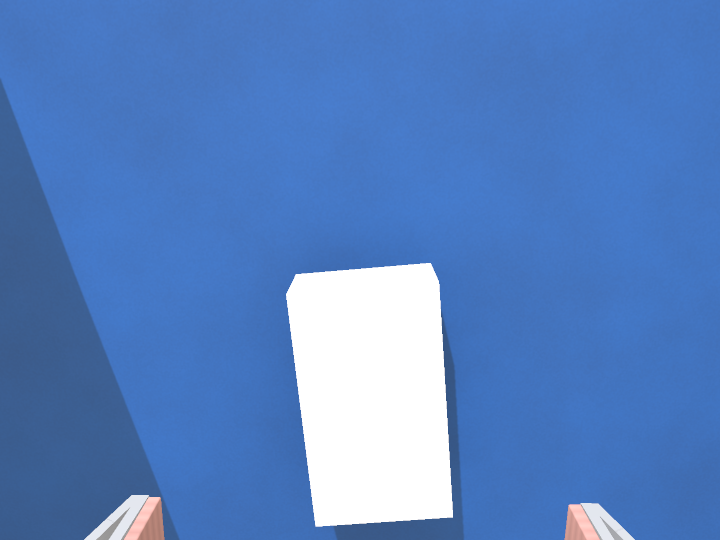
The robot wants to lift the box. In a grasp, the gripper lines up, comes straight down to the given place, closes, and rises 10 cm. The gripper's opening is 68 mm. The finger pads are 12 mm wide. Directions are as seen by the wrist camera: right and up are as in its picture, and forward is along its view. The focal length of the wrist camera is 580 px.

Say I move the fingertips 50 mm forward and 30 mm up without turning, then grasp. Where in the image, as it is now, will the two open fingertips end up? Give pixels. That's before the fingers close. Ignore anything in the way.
(229, 325) and (494, 329)

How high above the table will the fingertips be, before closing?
20 mm

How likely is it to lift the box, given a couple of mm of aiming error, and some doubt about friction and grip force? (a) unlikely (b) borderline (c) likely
b
